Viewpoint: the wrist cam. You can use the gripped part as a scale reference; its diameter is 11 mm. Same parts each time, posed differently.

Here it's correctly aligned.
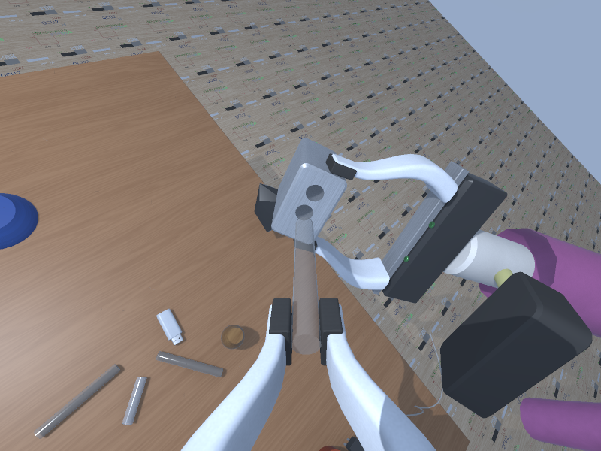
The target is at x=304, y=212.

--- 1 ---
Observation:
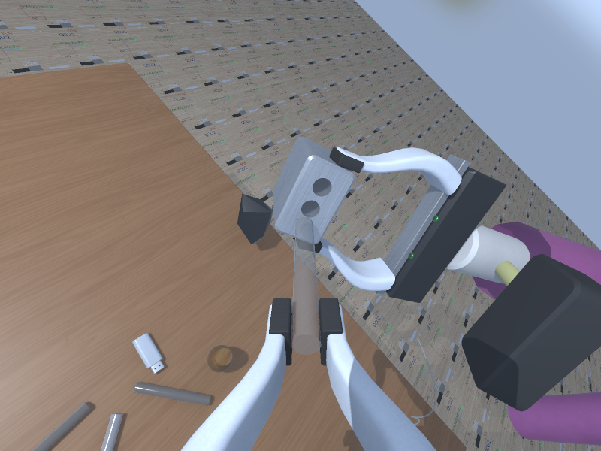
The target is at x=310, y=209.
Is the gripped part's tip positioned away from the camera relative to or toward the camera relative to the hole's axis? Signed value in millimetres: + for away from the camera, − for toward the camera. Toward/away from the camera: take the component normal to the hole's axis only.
+6.1
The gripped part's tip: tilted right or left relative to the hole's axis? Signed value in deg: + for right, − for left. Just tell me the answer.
+7
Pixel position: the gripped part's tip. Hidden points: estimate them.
x=304, y=224

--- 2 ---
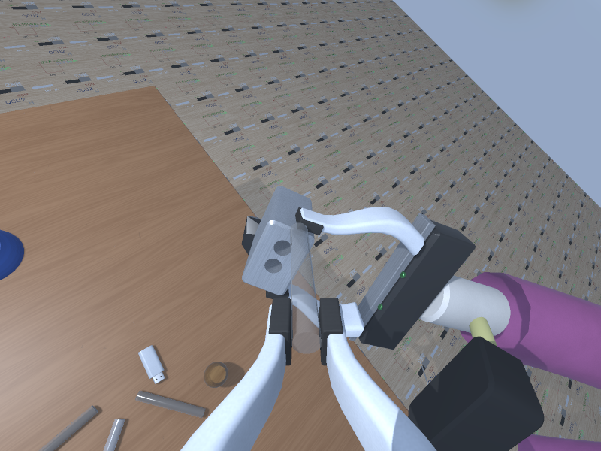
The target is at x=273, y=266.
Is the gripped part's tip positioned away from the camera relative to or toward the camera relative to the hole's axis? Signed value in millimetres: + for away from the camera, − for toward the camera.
-29.9
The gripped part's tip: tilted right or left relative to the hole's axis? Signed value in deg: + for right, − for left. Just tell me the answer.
-2
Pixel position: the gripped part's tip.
x=298, y=229

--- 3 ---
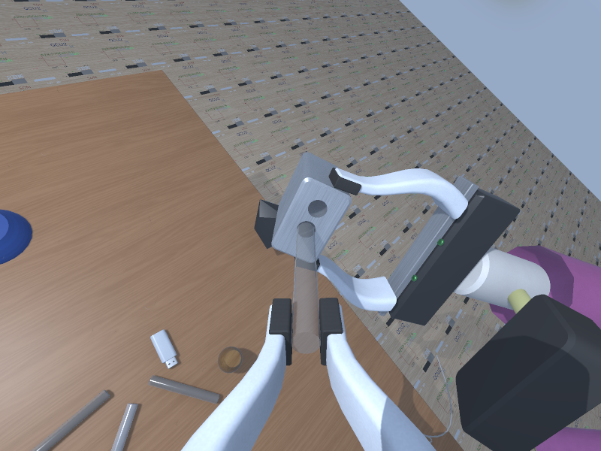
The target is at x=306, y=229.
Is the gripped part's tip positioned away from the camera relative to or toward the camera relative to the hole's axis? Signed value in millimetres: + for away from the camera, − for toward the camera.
-0.2
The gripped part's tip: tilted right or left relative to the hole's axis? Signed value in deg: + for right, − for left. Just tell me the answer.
+1
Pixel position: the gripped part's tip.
x=305, y=229

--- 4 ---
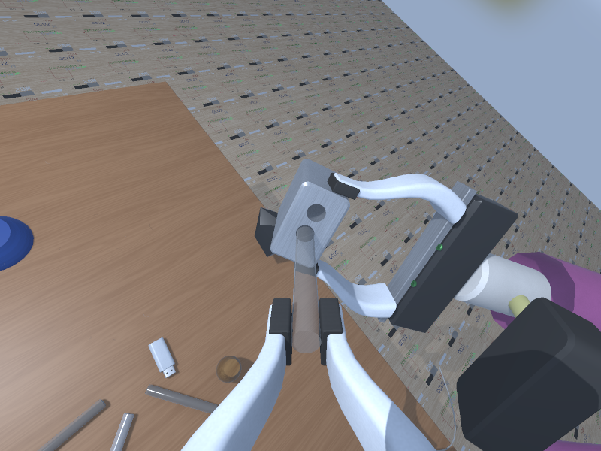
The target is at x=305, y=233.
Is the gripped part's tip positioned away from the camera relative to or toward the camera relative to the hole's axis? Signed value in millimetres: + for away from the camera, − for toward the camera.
-0.1
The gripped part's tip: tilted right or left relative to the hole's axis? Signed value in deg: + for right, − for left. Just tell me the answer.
0
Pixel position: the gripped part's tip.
x=305, y=233

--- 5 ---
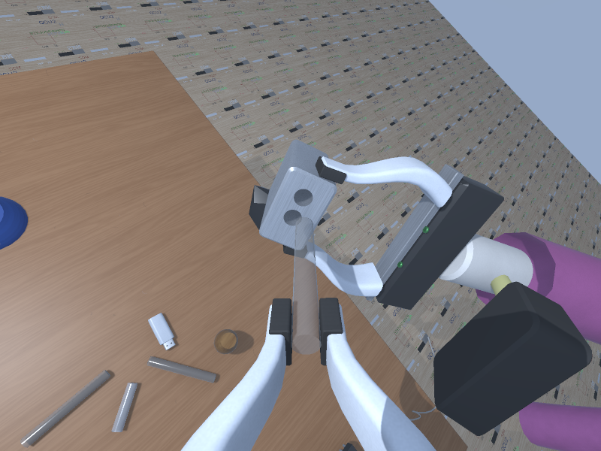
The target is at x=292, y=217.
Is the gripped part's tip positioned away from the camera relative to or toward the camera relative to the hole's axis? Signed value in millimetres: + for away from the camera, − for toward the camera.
+0.3
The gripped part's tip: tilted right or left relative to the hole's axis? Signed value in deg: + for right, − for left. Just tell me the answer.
0
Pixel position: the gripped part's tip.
x=304, y=224

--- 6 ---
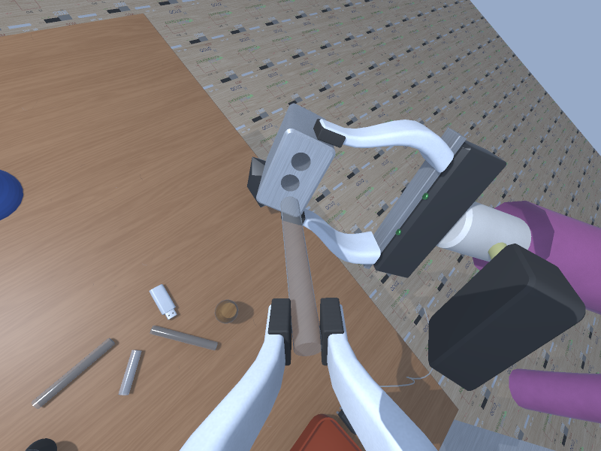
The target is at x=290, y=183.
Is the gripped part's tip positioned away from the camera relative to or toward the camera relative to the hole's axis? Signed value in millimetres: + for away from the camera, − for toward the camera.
+4.4
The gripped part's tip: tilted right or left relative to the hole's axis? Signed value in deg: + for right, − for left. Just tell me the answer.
-7
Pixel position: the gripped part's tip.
x=289, y=203
